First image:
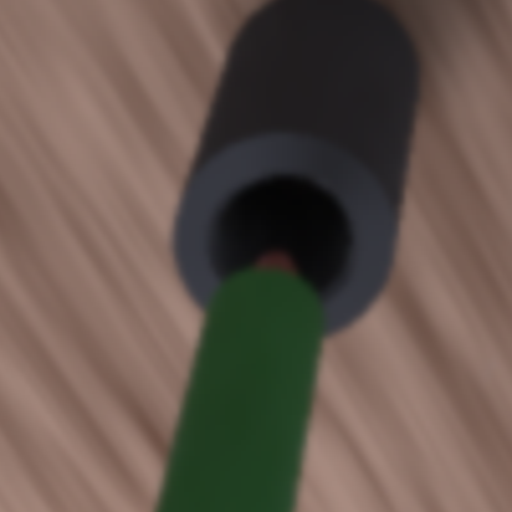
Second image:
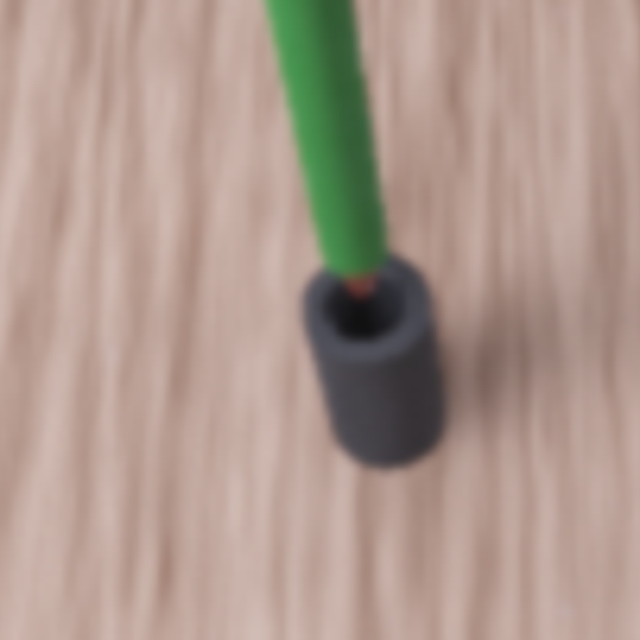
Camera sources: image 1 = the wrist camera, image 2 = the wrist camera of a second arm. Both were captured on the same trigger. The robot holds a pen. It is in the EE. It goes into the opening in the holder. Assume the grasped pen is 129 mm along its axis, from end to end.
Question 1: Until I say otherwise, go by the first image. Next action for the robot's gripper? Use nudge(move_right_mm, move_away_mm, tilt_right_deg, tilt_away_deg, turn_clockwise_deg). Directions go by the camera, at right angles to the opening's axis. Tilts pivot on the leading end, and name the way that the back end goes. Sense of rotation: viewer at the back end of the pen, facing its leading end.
nudge(0.1, 0.0, -1, 0, 0)
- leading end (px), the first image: [279, 252]
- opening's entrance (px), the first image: [282, 243]
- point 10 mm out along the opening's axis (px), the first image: [268, 303]
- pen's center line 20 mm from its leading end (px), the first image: [252, 379]
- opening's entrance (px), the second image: [366, 304]
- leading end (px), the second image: [364, 298]
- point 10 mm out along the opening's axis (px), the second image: [357, 260]
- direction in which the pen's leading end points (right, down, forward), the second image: [0.02, 0.41, 0.91]
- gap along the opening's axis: 1.5 mm
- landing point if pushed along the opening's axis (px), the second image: [365, 304]
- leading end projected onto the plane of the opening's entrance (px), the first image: [281, 243]

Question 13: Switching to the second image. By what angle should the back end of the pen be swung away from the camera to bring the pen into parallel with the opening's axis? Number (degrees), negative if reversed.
0
